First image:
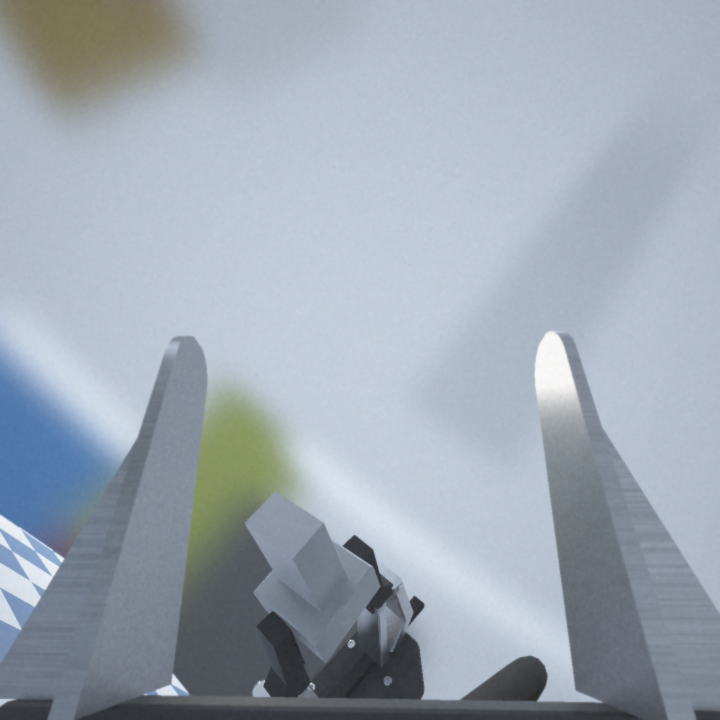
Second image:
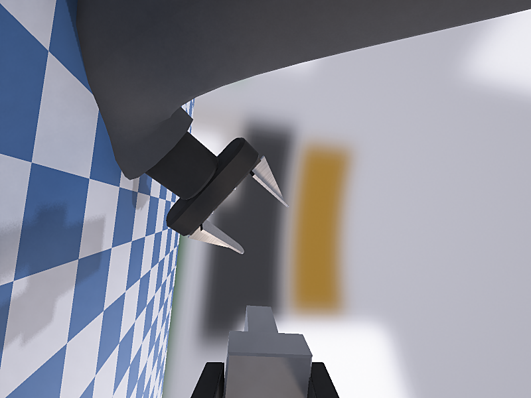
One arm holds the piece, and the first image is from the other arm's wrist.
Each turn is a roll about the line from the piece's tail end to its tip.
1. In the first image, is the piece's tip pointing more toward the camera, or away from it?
toward

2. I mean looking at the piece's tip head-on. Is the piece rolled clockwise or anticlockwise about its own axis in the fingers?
anticlockwise

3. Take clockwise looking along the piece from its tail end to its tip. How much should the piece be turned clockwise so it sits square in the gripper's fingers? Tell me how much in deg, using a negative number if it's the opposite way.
-5.8
